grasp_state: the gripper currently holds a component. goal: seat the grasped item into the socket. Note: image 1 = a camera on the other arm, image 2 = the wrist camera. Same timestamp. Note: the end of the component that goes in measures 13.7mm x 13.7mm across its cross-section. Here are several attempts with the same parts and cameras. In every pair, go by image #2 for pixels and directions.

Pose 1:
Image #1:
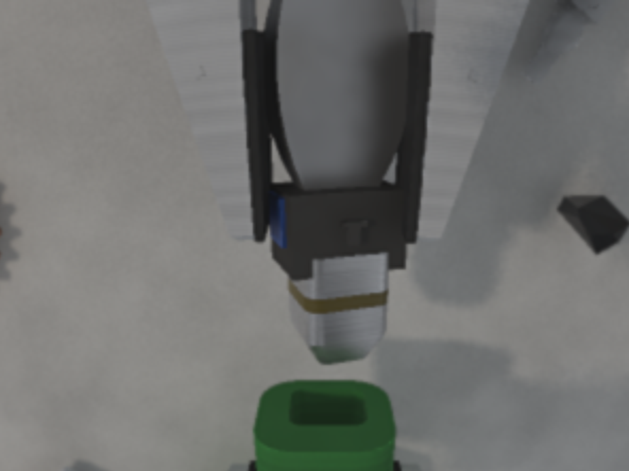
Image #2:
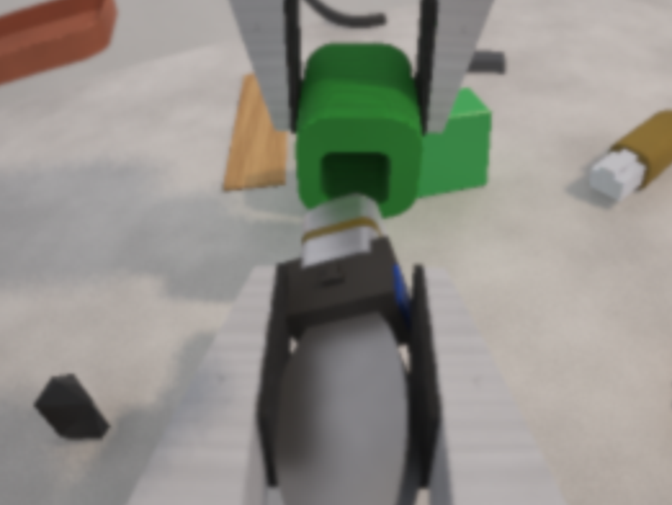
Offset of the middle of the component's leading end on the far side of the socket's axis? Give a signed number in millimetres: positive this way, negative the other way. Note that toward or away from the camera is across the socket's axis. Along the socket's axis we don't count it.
-0.8
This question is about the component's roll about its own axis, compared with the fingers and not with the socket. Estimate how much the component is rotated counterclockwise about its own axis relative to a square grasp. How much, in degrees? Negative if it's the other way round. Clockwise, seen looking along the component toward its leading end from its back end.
18.8
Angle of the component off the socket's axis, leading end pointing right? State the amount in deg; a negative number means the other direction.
-0.8
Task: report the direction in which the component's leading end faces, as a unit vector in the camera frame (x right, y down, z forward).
[-0.01, -0.74, 0.67]

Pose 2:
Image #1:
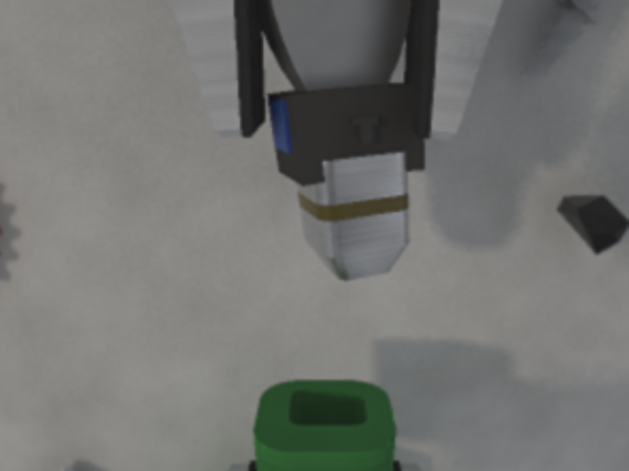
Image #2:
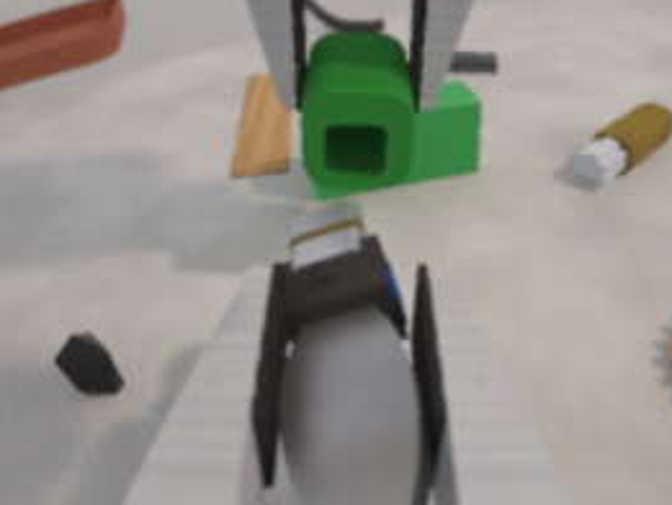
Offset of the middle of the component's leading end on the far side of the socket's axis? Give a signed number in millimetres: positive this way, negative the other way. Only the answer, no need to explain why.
-2.3
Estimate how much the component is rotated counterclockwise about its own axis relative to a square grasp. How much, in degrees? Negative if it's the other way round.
18.7
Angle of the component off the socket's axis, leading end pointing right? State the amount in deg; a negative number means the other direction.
-5.6
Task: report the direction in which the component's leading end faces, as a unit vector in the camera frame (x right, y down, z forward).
[-0.09, -0.68, 0.73]
